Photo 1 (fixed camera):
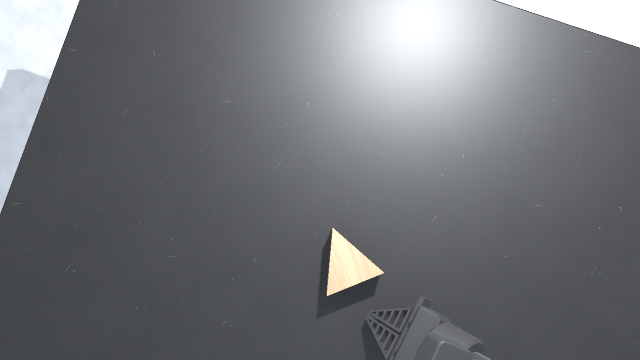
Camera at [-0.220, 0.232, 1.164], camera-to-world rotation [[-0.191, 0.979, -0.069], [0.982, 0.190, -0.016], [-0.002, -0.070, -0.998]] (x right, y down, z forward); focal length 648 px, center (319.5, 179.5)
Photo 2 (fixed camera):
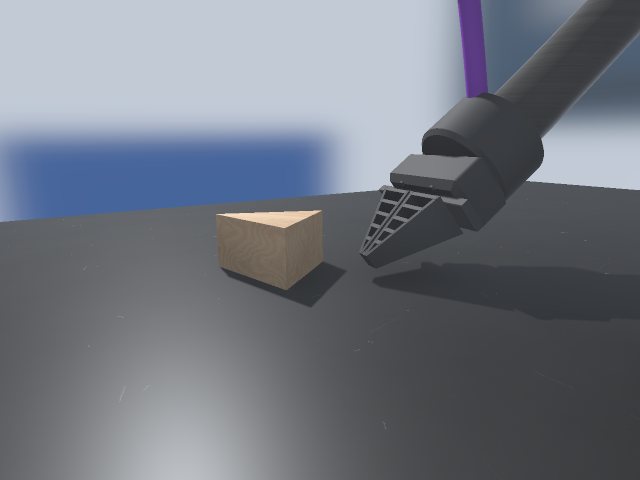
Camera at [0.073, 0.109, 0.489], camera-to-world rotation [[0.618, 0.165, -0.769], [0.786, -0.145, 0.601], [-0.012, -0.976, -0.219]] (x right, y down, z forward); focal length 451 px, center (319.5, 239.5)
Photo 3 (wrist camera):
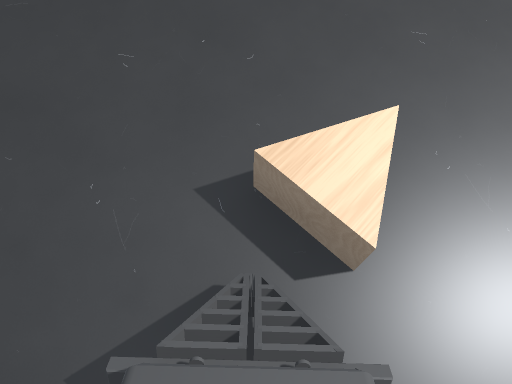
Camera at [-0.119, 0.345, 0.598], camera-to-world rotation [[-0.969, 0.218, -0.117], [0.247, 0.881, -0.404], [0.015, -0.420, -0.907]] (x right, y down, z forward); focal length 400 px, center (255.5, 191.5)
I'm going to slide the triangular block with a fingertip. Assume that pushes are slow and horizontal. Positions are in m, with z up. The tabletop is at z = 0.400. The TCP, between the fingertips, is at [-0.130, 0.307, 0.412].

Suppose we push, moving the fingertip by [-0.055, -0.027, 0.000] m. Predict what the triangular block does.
It slides, and turns counterclockwise by about 30° (seen from above).

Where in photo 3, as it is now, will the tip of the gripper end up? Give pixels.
[344, 204]
